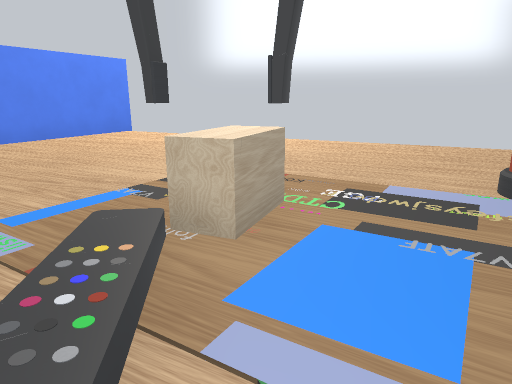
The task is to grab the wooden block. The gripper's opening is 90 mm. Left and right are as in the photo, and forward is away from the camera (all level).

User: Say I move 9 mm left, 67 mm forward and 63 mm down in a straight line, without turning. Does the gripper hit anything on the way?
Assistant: Yes.
